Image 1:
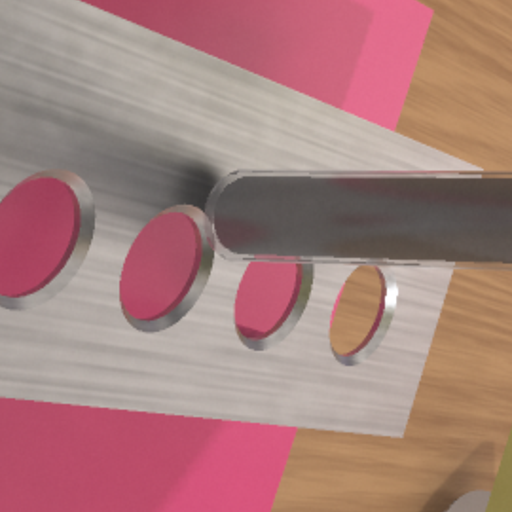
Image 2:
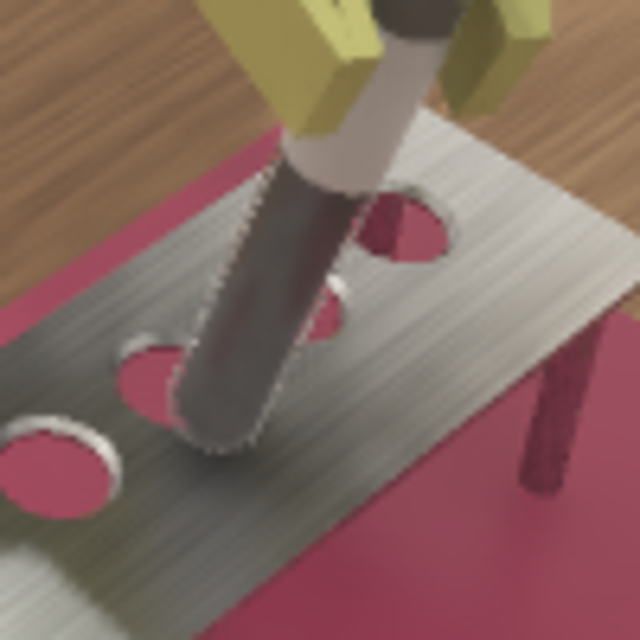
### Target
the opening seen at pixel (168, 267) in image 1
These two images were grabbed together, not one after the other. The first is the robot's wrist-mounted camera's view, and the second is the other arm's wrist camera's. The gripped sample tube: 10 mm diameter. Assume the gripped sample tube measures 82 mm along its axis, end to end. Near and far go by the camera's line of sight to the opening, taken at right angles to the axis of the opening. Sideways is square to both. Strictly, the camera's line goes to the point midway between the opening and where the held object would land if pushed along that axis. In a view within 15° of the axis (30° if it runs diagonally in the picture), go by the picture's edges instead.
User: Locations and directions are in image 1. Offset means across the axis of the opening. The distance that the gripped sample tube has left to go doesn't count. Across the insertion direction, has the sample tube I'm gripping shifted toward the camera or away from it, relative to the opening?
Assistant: It has shifted away from the camera.

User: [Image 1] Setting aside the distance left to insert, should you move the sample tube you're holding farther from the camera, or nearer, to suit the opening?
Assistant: Nearer

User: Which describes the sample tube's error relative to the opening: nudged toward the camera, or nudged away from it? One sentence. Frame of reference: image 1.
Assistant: It's nudged away from the camera.

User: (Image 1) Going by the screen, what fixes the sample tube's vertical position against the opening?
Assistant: Bring it lower

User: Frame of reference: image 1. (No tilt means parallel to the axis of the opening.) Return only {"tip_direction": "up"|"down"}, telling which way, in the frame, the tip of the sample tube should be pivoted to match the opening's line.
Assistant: {"tip_direction": "up"}

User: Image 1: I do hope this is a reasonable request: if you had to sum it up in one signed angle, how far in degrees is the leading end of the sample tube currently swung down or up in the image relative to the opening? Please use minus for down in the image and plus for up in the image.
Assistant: -10°

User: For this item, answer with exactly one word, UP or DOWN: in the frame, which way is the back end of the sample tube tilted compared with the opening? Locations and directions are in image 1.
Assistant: UP
